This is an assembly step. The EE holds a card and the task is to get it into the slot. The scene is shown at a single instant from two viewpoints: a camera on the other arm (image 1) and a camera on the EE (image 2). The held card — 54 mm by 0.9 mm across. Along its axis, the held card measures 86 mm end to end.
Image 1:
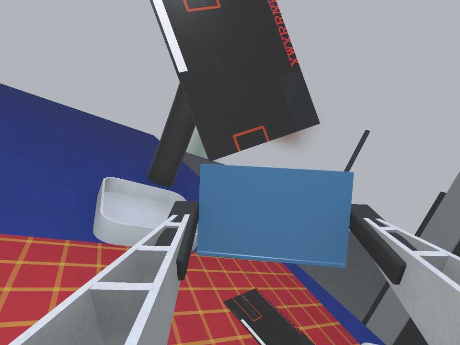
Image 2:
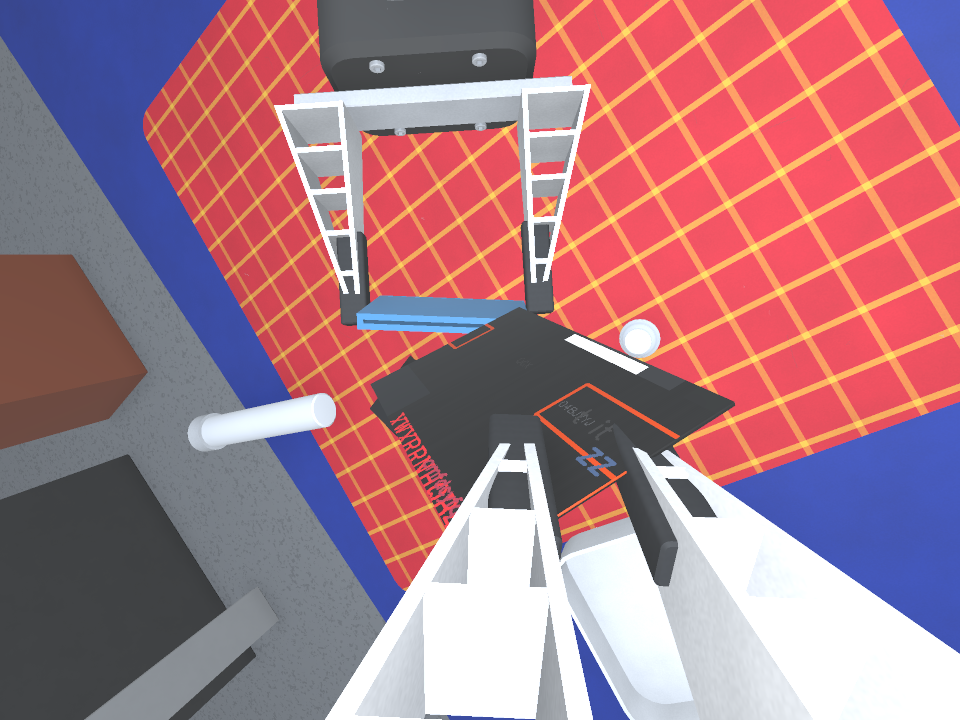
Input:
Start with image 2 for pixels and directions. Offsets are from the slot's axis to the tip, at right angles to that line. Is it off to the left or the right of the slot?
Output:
right
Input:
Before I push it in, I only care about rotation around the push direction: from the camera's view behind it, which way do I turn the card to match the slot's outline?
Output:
Clockwise
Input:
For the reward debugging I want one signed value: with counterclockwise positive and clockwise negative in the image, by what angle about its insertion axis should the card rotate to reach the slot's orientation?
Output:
-24°
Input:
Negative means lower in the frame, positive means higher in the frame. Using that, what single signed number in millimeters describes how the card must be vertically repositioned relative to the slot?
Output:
+4 mm
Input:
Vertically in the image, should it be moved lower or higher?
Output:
Higher
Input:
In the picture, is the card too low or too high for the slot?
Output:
It's too low in the picture.
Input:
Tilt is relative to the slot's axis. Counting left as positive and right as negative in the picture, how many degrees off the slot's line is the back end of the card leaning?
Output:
-23°
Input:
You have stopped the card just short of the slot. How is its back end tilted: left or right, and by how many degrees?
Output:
Right, 23°
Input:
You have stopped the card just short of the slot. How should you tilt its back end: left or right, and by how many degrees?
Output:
Left, 23°
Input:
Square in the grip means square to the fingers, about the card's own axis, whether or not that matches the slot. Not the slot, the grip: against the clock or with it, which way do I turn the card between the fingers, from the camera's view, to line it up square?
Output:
with
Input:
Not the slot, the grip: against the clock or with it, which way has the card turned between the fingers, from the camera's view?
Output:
against
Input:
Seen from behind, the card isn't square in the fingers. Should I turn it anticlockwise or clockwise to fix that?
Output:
clockwise
